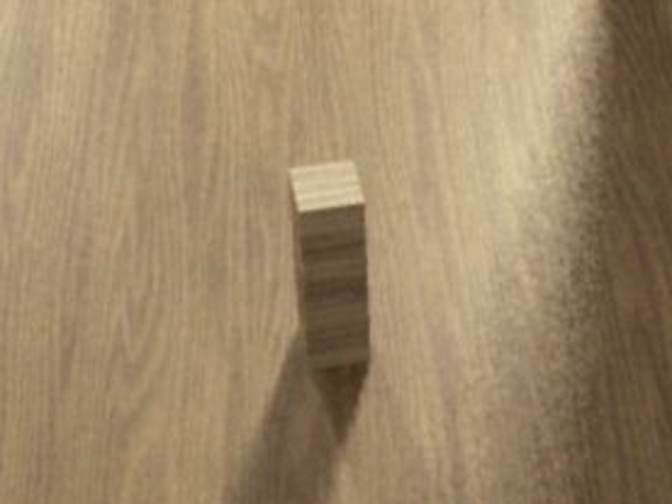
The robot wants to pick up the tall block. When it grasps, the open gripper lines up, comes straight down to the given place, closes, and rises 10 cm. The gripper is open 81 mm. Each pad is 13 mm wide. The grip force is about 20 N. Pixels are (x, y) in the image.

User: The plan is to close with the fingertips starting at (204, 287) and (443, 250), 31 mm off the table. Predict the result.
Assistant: It's held firmly, and lifts cleanly.
